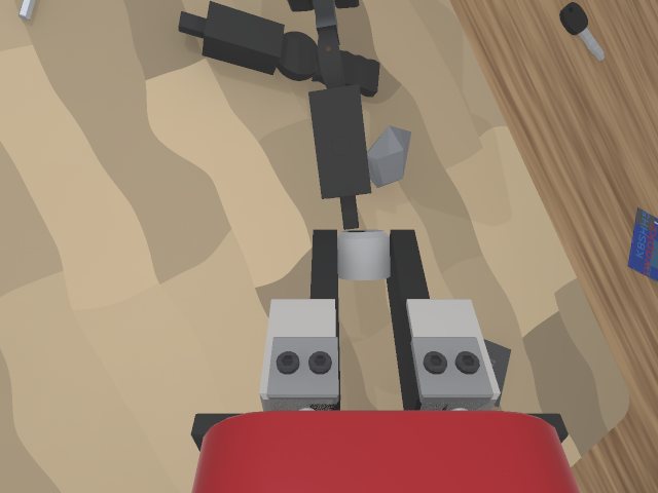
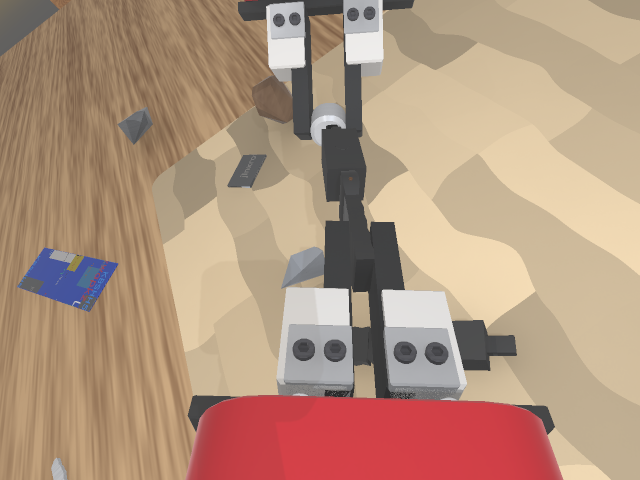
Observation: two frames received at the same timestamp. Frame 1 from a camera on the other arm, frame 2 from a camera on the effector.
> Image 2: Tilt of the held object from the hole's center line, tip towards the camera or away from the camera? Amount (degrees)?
0.7° away
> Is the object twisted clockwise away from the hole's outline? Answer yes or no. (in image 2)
Yes
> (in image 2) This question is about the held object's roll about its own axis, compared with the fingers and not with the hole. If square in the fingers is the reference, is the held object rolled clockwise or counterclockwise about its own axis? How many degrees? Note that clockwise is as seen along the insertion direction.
0.0°
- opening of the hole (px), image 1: (356, 231)
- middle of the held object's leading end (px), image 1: (351, 228)
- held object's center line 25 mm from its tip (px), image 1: (343, 156)
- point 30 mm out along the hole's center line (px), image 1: (354, 144)
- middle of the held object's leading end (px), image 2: (335, 133)
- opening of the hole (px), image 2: (332, 132)
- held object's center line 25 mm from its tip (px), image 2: (341, 159)
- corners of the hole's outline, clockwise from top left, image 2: (325, 125), (337, 124), (339, 139), (327, 140)
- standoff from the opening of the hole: 1 mm
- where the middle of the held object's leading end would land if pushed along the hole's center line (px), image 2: (335, 132)
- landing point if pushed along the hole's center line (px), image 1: (351, 231)
